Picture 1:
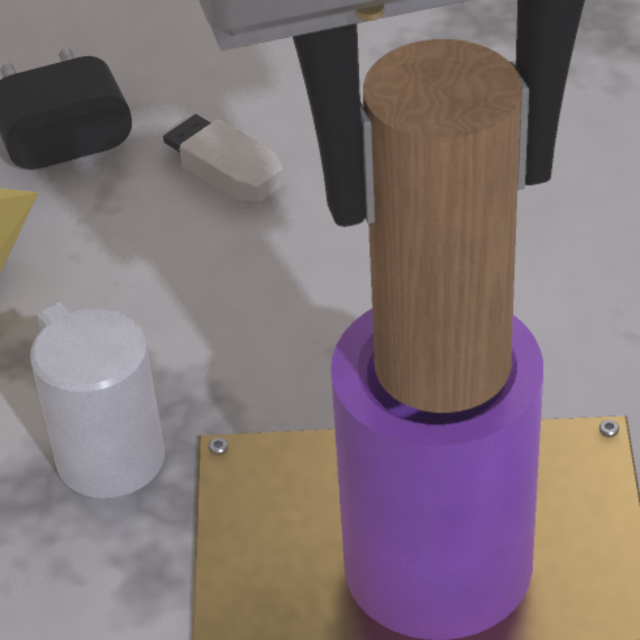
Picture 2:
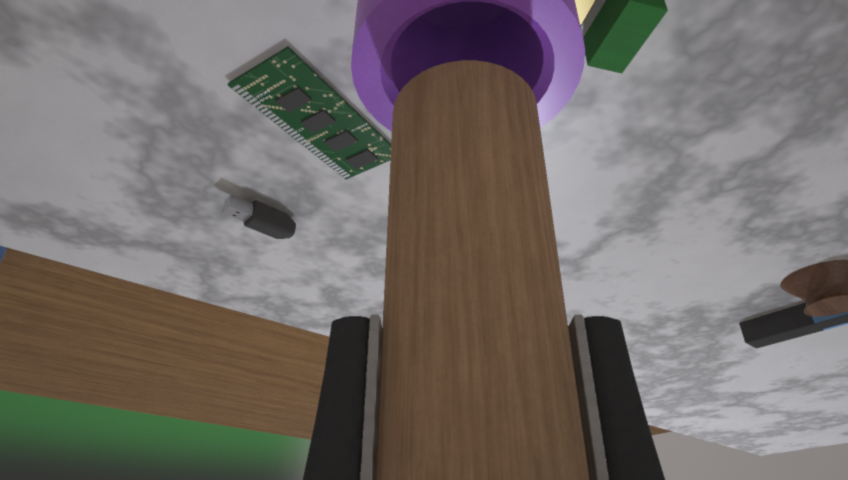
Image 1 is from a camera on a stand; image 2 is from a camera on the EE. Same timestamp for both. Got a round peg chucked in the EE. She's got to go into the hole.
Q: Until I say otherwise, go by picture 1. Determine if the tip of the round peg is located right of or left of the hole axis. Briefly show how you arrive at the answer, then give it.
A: Leading end at [442, 362], hole at [437, 365]
Gap along the axis ≈ 6.6 mm
Pushed straight in, it lands at [442, 383]
Its miss has a component of 5.7 px right
Scale that way ≈ 4.54 px/mm
Offset = 5.7 / 4.54 = 1.3 mm
=> Right
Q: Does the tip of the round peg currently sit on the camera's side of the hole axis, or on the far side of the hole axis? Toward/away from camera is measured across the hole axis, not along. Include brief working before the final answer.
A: Picture 1: leading end at [442, 362], hole at [437, 365]
Picture 2: leading end at [464, 117], hole at [466, 75]
Let g be the gap along the axis, d the offset away from picture 1's camera, and s the offset to the right in picture 1
s ≈ 1.3 mm
In picture 1 it looks 0.8 mm out along the axis: 0.69 g + 0.72 d = 0.8
In picture 2 it looks 8.3 mm out along the axis: 0.67 g - 0.68 d + 0.29 s = 8.3
Solving: g = 6.6 mm, d = -5.2 mm
=> Camera's side
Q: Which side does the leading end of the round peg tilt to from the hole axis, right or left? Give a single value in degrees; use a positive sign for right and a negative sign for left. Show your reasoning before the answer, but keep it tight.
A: Leading end at [442, 362]
50 mm back along its center line: [442, 185]
If it were straight, that would be at [442, 185]
The difference has a component of 0.0 px left
At about 5.09 px/mm, that's 0.0 / 5.09 = 0.0 mm
Its tail end leans asin(0.0 / 50) = 0° that way
=> 0
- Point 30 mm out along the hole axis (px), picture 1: [436, 266]
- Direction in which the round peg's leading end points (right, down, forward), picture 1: [0.02, 0.65, 0.76]
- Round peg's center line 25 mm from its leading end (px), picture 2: [469, 218]
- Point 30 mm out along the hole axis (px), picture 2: [472, 193]
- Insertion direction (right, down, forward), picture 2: [0.00, -0.85, 0.53]
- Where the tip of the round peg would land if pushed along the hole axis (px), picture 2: [463, 94]
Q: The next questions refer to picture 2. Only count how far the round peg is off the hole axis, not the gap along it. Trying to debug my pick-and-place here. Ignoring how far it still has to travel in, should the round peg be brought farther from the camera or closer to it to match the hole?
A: Closer
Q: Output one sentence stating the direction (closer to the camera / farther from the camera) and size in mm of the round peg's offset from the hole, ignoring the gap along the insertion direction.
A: The round peg is 5.3 mm farther from the camera.
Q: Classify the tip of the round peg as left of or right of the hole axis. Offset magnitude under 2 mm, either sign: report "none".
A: none
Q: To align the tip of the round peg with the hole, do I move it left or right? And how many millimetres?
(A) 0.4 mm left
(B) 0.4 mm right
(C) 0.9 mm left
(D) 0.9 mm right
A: D
